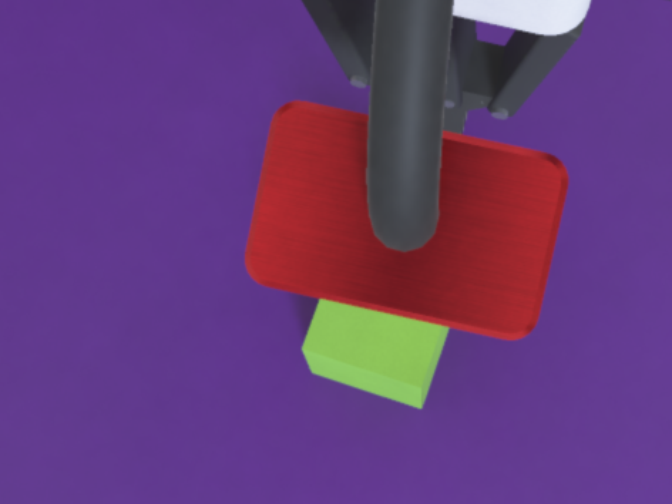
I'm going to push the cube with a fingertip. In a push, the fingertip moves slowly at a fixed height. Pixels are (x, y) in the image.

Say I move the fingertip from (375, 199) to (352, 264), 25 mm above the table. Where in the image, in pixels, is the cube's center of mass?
(383, 324)

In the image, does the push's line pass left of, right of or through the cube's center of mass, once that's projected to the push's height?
Left of it

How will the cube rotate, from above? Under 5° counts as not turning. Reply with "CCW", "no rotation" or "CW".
CCW
